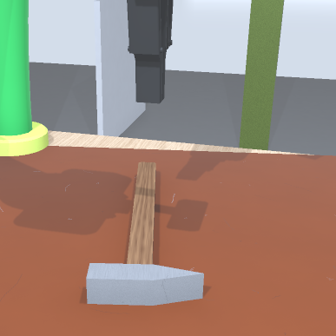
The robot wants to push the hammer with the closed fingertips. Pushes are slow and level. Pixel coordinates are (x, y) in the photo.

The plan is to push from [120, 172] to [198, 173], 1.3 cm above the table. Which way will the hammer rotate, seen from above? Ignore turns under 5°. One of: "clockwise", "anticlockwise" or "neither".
clockwise
